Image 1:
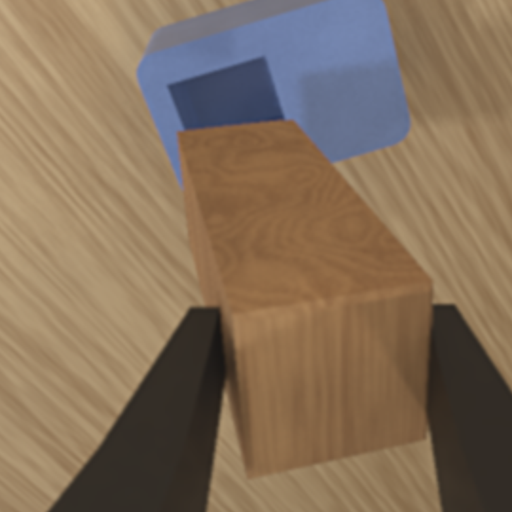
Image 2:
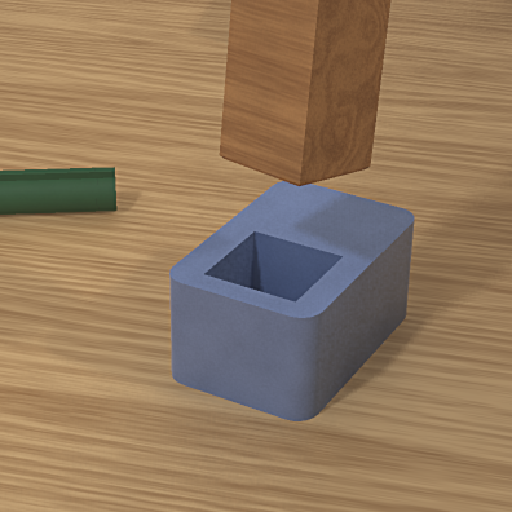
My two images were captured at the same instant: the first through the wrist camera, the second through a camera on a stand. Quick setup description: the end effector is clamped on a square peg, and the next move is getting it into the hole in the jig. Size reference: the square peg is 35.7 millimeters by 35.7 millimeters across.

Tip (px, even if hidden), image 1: [239, 178]
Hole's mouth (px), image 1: [232, 117]
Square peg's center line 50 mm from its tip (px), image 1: [272, 247]
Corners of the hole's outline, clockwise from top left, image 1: [166, 85], [265, 55], [294, 147], [201, 174]
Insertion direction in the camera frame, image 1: [-0.11, -0.44, 0.89]
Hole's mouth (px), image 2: [274, 265]
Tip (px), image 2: [294, 164]
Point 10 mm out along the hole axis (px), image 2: [275, 240]
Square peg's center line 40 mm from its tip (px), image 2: [306, 44]
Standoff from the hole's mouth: 40.6 mm
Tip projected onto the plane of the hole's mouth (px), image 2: [291, 270]
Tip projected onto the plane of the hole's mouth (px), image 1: [238, 133]
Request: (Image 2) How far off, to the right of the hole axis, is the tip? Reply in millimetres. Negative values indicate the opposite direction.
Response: +6.0
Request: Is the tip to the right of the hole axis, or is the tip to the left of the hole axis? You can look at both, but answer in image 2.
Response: Right
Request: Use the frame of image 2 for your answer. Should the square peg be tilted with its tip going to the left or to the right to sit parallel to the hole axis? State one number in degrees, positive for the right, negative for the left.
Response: +4
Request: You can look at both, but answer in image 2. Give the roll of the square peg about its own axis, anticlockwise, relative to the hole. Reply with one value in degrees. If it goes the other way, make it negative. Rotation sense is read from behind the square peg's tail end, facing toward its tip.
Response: -14
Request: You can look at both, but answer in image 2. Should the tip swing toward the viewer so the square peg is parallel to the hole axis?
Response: No
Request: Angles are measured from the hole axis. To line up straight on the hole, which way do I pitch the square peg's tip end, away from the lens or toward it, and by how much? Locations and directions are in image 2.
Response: Away from the lens, 9°
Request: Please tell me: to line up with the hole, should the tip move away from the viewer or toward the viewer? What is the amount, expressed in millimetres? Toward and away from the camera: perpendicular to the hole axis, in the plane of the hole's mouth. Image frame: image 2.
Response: Away, 2.9 mm
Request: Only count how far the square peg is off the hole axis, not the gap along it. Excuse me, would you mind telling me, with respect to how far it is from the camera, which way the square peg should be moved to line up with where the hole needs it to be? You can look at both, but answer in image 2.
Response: Farther from the camera
